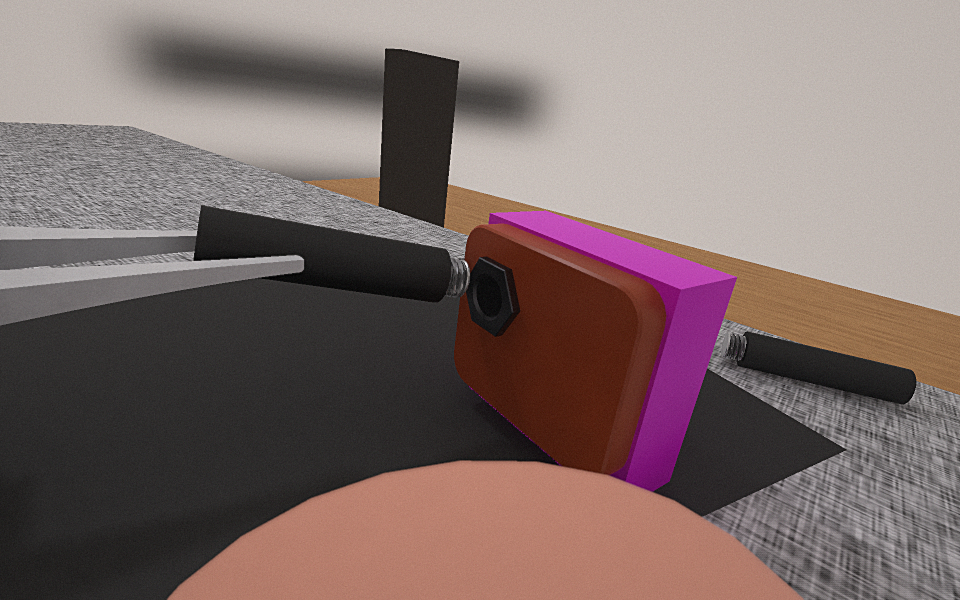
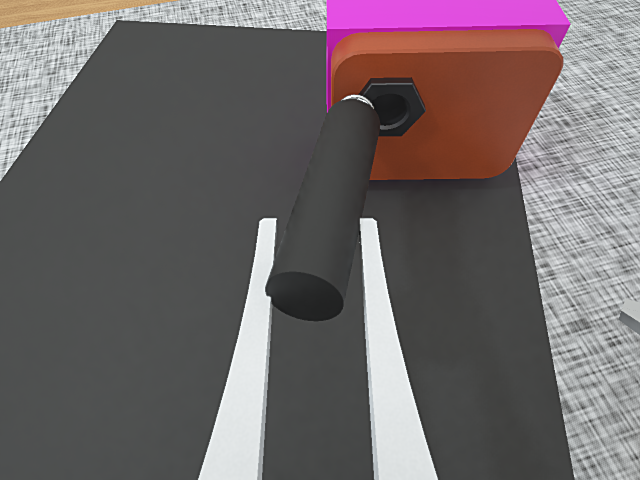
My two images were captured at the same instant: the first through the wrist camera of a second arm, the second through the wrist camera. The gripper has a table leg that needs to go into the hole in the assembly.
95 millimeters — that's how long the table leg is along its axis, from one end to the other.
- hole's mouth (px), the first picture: (486, 297)
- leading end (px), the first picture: (461, 279)
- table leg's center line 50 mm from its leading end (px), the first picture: (339, 259)
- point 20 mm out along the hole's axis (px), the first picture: (444, 304)
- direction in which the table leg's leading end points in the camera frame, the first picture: [0.86, 0.12, 0.49]
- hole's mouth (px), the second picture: (387, 112)
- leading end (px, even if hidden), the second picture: (355, 112)
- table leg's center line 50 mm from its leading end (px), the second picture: (334, 187)
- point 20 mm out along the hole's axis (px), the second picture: (392, 146)
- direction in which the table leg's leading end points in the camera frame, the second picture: [0.20, -0.70, 0.69]
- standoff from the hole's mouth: 3.1 mm
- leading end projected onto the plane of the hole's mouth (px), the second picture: (355, 106)
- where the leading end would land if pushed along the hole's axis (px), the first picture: (467, 278)

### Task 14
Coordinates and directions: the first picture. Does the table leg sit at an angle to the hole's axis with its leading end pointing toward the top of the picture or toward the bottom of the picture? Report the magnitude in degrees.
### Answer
down, 15°

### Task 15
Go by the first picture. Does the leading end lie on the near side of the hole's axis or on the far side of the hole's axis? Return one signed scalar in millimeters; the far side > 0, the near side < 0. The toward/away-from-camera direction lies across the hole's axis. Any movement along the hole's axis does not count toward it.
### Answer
11.0

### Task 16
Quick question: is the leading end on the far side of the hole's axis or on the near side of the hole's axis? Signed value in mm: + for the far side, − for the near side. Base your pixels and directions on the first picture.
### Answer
11.0

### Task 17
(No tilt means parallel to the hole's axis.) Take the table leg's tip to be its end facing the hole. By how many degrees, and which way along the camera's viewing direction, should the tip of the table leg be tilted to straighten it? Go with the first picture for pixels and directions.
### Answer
6° away from the camera

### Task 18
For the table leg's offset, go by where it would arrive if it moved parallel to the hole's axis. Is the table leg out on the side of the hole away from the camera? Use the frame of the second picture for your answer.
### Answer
No

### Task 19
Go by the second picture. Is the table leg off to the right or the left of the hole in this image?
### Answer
The left

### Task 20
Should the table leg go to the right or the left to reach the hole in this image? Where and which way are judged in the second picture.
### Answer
The right
